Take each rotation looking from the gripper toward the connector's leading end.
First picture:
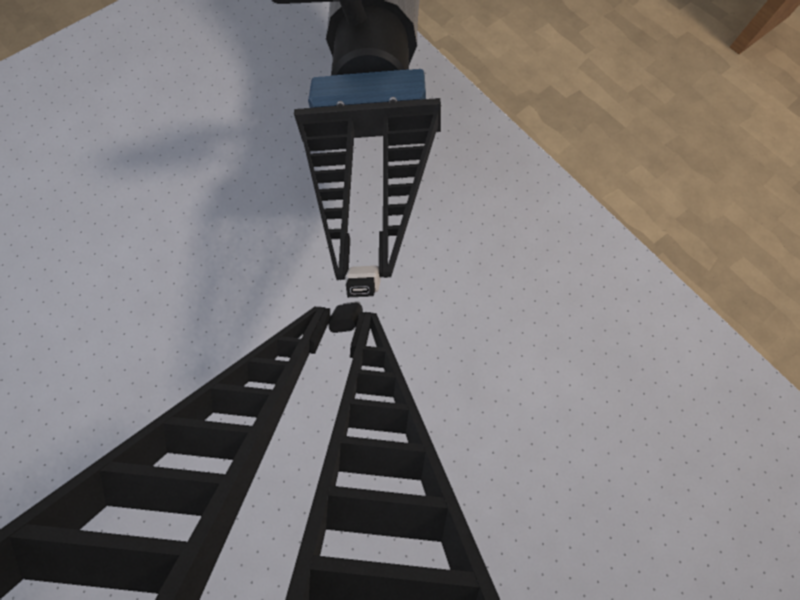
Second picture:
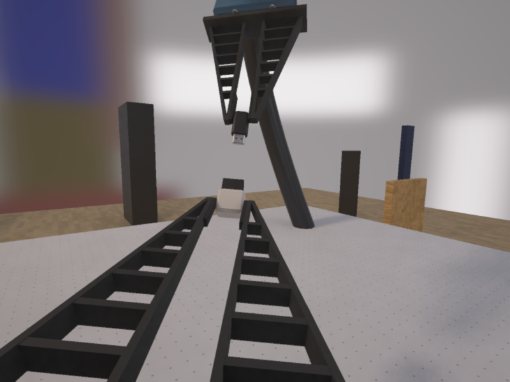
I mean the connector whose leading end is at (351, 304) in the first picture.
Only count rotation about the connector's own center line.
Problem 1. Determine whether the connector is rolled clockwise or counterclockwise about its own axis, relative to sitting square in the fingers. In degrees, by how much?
14° counterclockwise
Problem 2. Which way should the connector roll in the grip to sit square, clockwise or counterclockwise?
clockwise
